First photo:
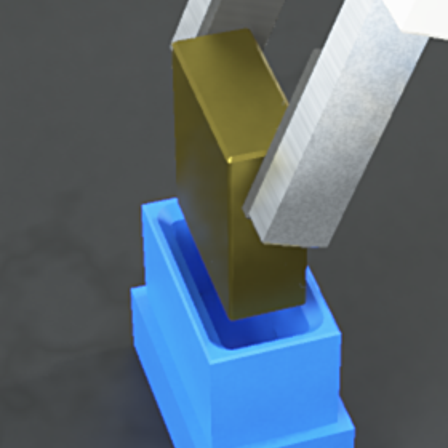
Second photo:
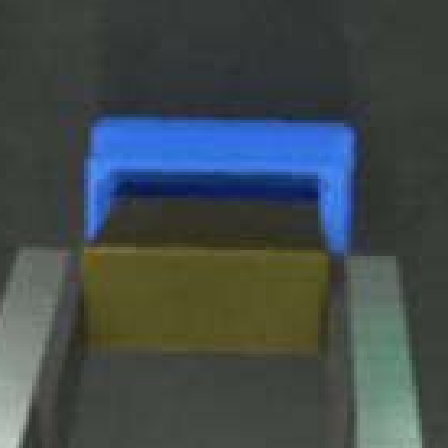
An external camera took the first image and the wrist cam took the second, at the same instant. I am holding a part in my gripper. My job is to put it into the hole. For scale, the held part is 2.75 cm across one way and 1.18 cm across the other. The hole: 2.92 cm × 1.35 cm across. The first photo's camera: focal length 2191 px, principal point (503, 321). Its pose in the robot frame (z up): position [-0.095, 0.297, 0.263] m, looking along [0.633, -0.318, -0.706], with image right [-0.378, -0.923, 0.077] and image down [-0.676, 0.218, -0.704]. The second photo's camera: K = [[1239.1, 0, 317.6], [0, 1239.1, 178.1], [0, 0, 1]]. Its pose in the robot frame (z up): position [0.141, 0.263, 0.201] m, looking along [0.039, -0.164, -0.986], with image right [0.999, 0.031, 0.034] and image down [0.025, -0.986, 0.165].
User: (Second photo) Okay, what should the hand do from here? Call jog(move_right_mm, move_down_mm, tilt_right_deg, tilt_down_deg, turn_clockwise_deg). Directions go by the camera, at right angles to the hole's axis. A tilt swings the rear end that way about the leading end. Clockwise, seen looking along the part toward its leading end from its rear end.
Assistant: jog(-0.4, -0.4, 0, 0, 0)
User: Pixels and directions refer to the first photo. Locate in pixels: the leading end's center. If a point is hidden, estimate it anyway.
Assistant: (240, 253)
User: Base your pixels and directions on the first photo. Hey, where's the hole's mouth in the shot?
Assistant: (238, 266)
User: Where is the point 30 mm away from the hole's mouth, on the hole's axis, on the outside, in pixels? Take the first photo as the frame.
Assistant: (237, 112)
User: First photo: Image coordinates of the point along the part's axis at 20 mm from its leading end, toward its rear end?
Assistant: (239, 152)
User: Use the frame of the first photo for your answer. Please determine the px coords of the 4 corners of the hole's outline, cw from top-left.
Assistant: (167, 212), (252, 195), (312, 322), (224, 342)
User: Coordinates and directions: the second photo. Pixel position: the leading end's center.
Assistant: (217, 240)
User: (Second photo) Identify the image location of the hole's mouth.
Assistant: (215, 234)
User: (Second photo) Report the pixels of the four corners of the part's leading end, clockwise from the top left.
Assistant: (121, 200), (315, 204), (312, 280), (120, 276)
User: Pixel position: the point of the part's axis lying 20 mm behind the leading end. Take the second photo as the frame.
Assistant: (210, 276)
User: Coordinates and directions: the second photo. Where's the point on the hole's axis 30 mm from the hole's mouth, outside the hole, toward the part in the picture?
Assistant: (203, 289)
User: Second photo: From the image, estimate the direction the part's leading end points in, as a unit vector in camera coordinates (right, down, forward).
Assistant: [-0.03, -0.17, 0.99]
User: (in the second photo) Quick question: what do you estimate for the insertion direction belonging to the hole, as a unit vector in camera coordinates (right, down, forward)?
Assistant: [-0.03, -0.17, 0.99]
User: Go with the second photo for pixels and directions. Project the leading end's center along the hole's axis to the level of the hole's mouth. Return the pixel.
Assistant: (218, 237)
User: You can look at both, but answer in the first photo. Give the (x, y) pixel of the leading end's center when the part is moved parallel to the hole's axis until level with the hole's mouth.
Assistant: (240, 264)
